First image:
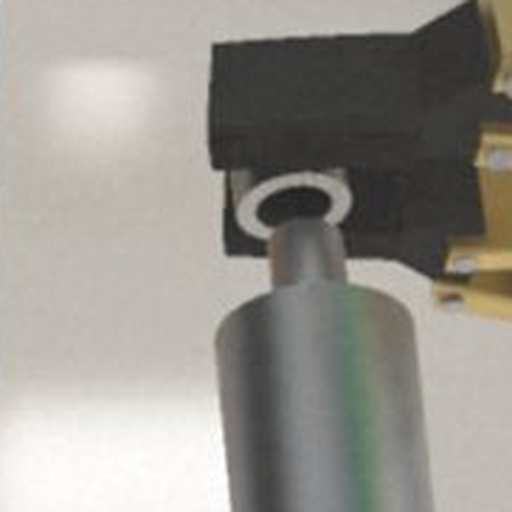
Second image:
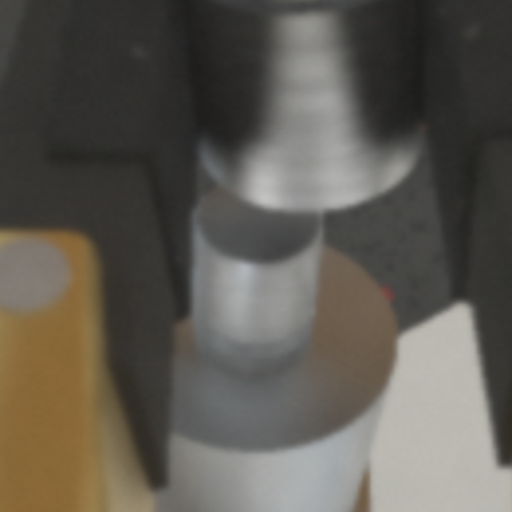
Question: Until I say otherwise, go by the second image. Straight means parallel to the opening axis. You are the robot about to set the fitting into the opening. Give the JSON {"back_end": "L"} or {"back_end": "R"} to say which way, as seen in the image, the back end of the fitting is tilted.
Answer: {"back_end": "L"}

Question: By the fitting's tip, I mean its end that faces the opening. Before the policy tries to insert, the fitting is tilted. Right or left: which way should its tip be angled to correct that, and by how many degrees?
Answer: Left, 5 degrees

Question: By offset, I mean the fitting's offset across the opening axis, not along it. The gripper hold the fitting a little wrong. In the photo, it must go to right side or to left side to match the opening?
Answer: Right side

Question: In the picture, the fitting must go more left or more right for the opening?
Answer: More right

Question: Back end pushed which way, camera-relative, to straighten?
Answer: Toward the camera.
